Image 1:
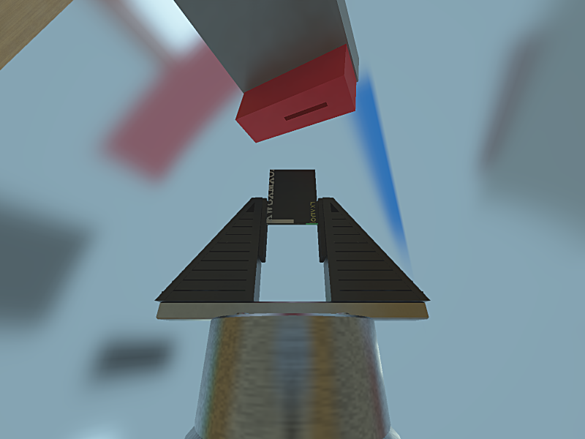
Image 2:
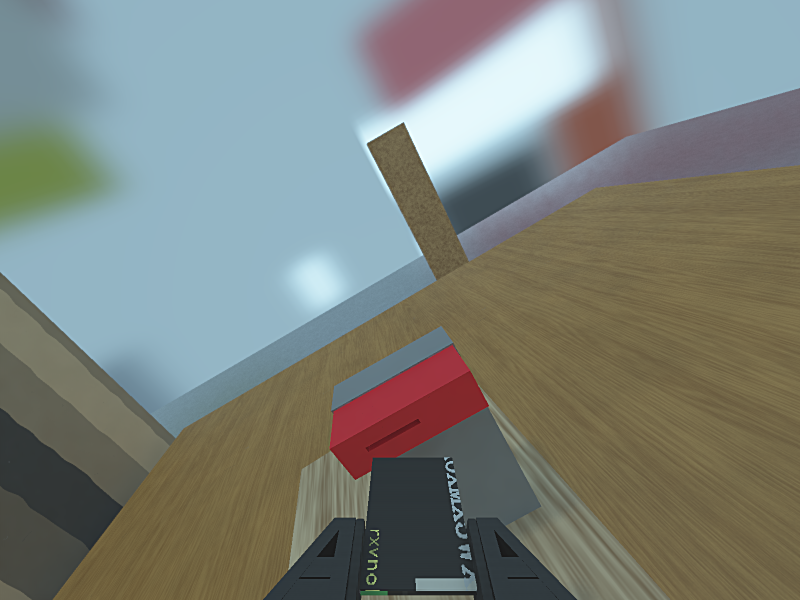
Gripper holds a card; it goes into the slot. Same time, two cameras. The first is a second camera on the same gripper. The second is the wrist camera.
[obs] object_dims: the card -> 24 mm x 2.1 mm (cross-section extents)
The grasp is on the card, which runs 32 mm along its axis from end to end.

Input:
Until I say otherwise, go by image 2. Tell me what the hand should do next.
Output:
Tilt the card's rear end 8 degrees right and 3 degrees towards the camera, pivoting on its leading end. Roll it 28 degrees counterclockwise, as seen from its rear end. Move the card 5.0 mm left and 13.8 mm away from the camera. Then push it straight in.

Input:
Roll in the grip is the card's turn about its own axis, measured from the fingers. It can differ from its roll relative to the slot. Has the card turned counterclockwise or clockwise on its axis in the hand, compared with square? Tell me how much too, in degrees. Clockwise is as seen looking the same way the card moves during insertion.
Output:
0 degrees
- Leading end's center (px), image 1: x=292, y=170
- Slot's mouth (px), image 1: x=304, y=111
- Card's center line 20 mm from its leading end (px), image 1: x=292, y=202
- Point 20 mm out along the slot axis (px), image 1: x=300, y=141
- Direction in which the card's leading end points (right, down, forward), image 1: [0.00, -0.88, 0.47]
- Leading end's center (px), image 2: x=412, y=459
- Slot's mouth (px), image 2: x=393, y=435
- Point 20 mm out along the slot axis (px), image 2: x=399, y=477
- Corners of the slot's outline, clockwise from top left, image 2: x=365, y=447, x=418, y=418, x=420, y=422, x=368, y=452
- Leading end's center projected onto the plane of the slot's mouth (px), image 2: x=400, y=404
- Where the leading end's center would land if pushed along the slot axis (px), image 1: x=298, y=132
